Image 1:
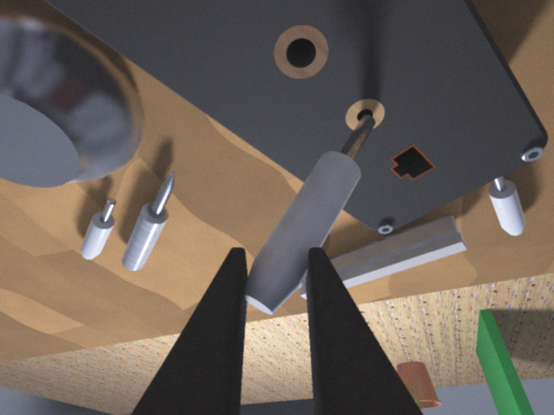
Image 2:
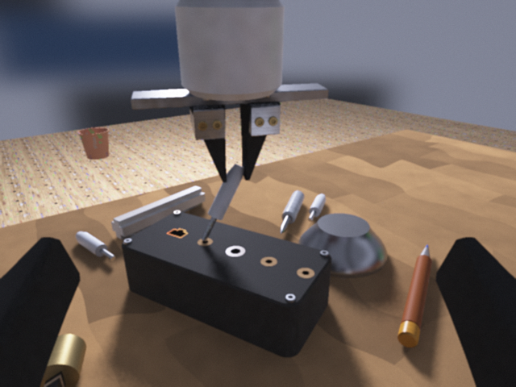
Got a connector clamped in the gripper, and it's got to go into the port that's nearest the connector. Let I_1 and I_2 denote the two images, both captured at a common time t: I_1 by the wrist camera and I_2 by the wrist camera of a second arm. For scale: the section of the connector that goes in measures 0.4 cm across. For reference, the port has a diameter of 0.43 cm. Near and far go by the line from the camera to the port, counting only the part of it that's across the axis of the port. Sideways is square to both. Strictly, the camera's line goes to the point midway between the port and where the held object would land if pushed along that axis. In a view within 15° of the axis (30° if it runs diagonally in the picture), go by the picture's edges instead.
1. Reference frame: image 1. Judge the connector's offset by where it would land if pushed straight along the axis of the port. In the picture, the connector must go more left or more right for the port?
More left
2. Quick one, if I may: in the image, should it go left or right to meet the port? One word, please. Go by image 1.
left
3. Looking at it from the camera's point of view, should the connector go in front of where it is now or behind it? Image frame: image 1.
front
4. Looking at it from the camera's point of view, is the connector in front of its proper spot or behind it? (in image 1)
behind
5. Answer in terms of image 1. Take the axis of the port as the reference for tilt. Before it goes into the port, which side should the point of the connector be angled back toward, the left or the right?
It should be angled back toward the left.
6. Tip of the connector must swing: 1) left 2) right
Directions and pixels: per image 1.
1
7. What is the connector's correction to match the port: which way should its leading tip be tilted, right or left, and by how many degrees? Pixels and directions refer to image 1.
Left, 32 degrees
